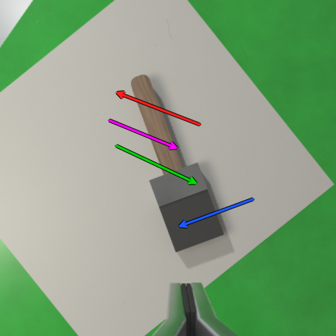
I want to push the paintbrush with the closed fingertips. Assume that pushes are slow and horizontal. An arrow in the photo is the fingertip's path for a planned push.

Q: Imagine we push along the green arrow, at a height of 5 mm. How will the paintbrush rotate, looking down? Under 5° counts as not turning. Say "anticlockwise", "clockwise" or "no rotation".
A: clockwise
